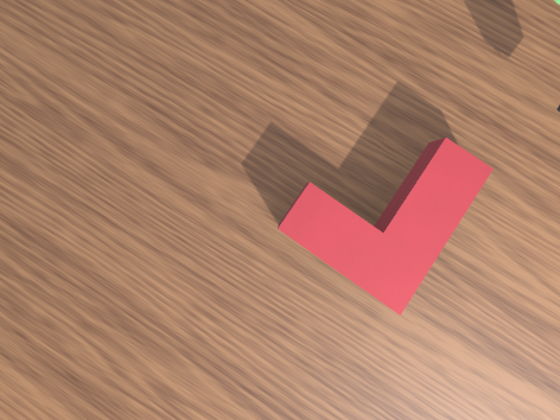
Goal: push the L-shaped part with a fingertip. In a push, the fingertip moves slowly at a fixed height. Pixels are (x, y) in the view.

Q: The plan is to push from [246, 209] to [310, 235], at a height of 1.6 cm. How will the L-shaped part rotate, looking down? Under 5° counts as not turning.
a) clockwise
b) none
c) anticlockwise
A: c
